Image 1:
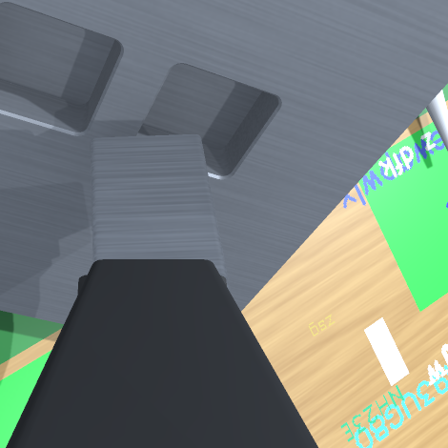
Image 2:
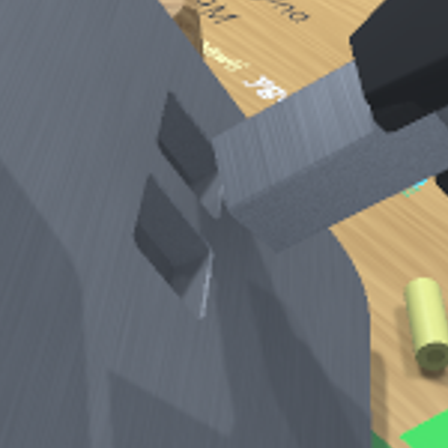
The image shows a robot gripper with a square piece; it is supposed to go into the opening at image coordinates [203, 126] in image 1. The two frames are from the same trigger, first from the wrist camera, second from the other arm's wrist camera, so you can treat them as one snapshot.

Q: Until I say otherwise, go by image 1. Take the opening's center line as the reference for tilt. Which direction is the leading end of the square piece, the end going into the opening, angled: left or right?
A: left

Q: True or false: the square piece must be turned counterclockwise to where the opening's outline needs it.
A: False

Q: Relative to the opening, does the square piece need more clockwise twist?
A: Yes.

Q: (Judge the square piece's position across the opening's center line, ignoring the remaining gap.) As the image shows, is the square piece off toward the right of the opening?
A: No

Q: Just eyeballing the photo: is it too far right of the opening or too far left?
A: It's too far left.

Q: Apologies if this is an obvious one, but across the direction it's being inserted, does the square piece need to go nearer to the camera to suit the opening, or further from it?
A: nearer

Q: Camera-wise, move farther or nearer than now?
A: Nearer

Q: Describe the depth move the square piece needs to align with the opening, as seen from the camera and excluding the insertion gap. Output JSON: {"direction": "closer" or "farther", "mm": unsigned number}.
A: {"direction": "closer", "mm": 3.9}
